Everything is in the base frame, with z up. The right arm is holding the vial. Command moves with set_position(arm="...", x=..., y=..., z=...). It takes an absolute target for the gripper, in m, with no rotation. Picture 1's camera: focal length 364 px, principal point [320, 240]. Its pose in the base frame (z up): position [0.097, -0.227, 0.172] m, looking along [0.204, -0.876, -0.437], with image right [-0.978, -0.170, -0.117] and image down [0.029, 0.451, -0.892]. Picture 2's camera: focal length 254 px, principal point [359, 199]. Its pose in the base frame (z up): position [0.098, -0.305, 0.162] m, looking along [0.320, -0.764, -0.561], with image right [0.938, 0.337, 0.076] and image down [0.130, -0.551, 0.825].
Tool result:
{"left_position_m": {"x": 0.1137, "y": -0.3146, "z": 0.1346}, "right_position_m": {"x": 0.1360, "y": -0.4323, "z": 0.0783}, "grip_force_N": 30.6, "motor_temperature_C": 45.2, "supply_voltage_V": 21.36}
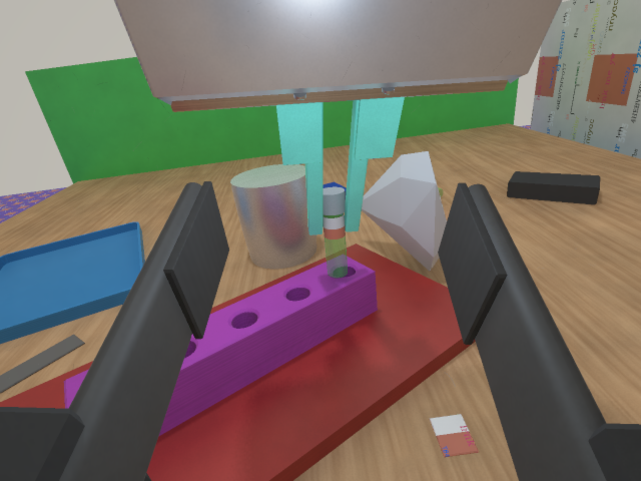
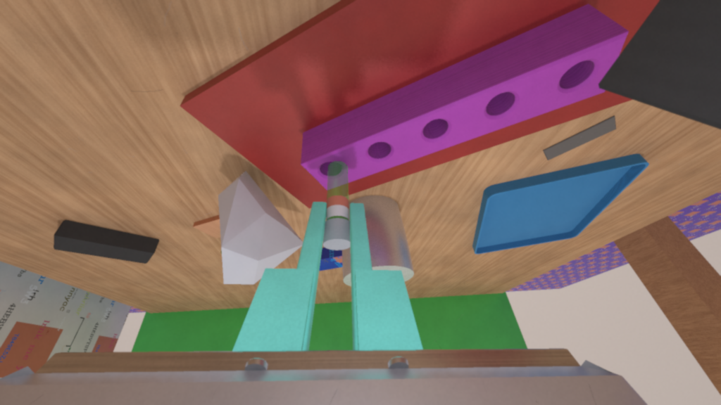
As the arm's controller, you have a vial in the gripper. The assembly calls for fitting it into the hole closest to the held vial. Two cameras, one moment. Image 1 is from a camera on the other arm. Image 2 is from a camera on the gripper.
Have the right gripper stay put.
set_position(arm="right", x=0.1360, y=-0.4323, z=0.0783)

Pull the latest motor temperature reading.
45.2 C
